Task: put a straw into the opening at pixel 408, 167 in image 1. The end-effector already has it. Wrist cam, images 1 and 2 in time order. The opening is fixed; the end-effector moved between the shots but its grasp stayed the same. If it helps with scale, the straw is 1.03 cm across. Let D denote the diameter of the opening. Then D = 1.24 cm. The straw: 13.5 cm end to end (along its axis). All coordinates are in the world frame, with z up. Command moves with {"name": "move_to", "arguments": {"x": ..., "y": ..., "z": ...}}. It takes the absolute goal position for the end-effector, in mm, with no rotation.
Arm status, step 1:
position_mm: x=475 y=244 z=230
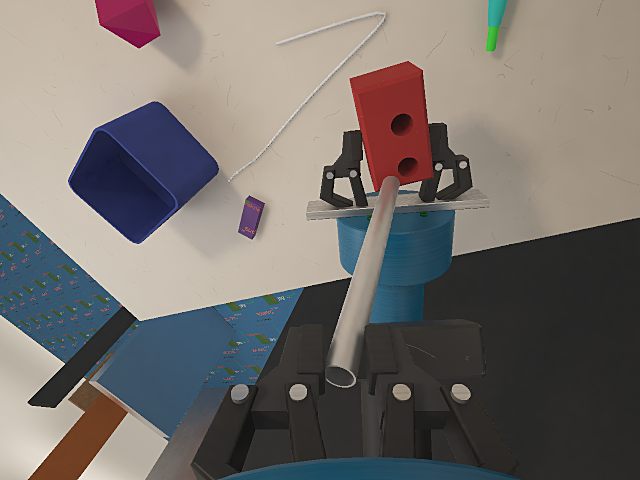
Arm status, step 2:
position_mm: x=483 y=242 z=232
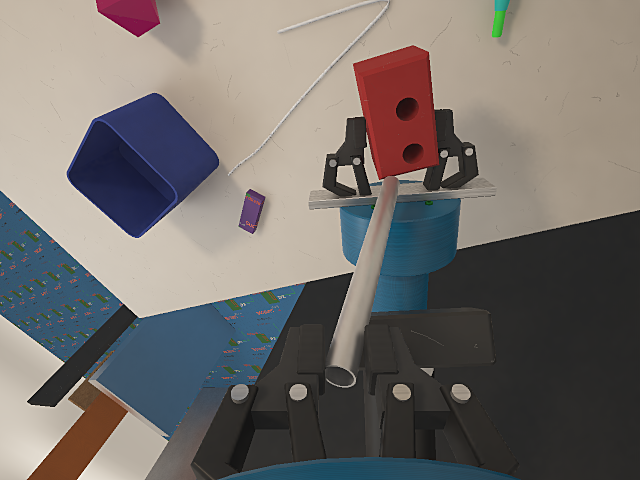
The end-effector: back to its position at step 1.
{"name": "move_to", "arguments": {"x": 475, "y": 244, "z": 230}}
